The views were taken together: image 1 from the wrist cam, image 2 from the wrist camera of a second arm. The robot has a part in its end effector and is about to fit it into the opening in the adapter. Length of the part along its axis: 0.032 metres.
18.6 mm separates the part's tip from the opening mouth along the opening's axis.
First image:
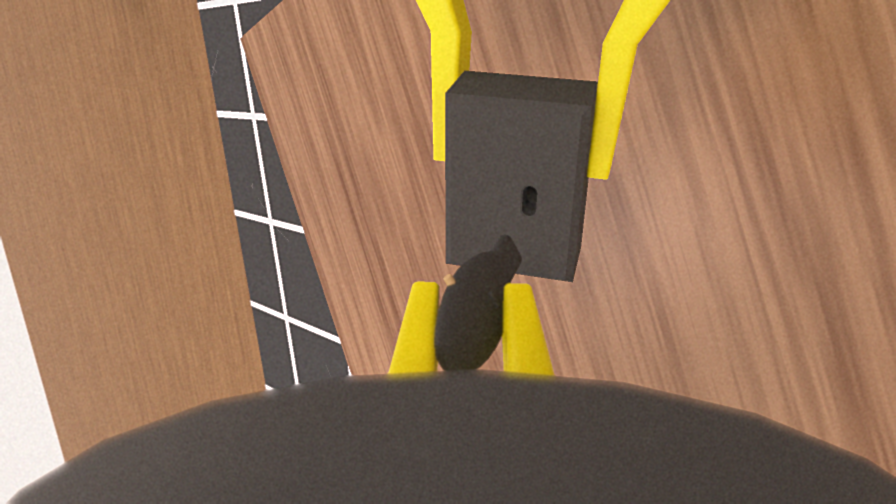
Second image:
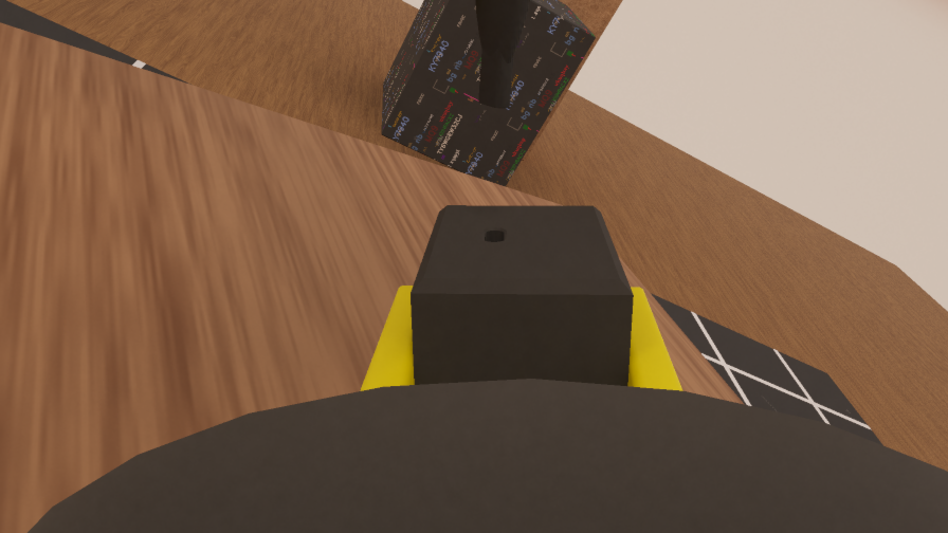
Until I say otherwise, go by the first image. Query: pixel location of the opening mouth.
(529, 201)

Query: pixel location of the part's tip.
(510, 249)

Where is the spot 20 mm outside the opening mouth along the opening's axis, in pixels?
(508, 253)

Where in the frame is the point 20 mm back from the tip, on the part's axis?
(474, 313)

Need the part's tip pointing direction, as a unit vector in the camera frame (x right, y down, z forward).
[0.34, -0.48, 0.81]

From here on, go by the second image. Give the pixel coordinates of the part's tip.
(493, 105)

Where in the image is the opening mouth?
(494, 234)

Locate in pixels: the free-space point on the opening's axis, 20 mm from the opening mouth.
(494, 94)

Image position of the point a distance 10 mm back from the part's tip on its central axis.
(499, 29)

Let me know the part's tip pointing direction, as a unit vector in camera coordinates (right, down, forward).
[-0.07, 0.94, 0.34]

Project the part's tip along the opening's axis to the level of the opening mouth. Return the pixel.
(494, 234)

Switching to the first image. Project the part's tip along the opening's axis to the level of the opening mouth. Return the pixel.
(529, 201)

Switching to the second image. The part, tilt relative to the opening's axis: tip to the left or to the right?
left

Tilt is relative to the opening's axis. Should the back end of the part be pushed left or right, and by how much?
Left, 4°

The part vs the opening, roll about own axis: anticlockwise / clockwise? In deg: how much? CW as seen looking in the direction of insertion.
31 deg anticlockwise

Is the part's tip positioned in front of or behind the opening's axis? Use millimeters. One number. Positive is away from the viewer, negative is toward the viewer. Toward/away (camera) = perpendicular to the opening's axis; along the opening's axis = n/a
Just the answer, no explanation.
0.0

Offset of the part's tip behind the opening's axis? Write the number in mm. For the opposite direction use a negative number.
0.0

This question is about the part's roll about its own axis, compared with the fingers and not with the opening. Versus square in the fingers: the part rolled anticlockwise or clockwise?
anticlockwise
